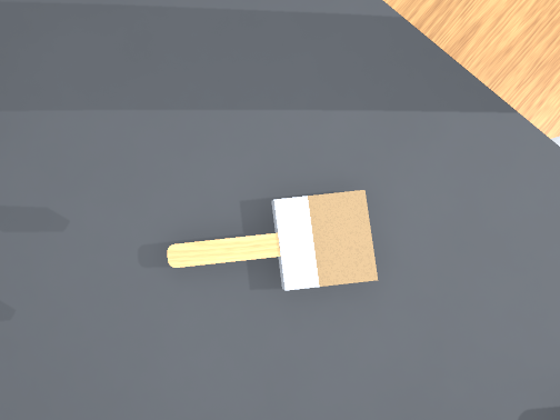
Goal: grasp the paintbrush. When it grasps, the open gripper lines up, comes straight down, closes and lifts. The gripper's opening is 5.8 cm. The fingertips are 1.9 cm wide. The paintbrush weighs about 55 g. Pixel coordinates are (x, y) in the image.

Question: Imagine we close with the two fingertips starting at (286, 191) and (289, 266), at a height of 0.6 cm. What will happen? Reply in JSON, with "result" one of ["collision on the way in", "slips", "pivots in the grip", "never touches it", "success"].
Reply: {"result": "collision on the way in"}
